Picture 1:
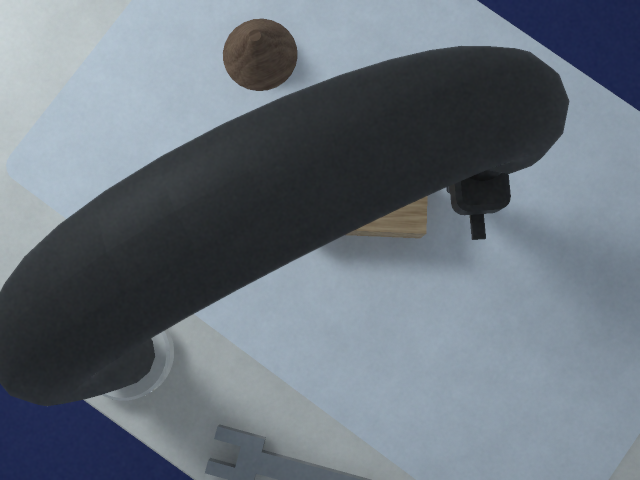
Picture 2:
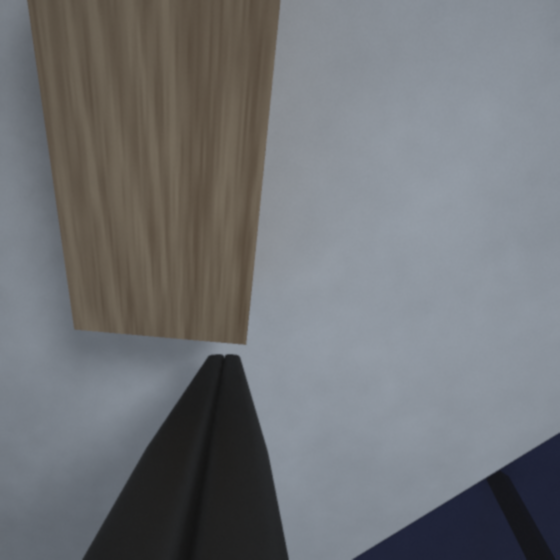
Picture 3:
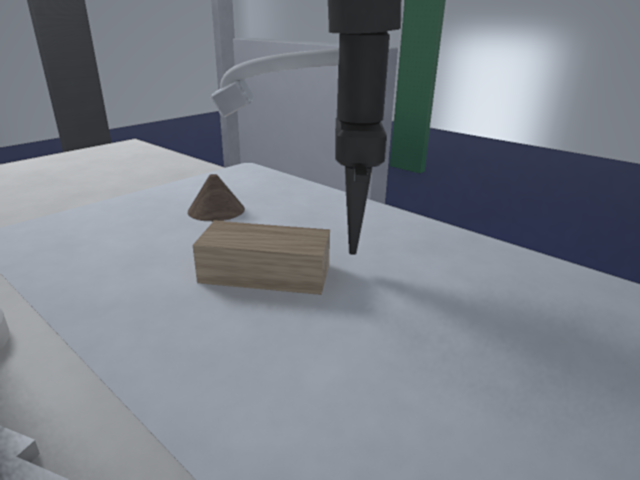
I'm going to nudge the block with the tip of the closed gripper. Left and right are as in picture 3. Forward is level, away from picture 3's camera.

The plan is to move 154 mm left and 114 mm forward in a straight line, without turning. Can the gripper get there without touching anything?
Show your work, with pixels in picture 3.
Path of the gripper's tip: (352, 252) to (226, 209)
Height above the table: 22 mm to 22 mm
After 22 mm, a finger hits the block at (330, 230).
Answer: No.
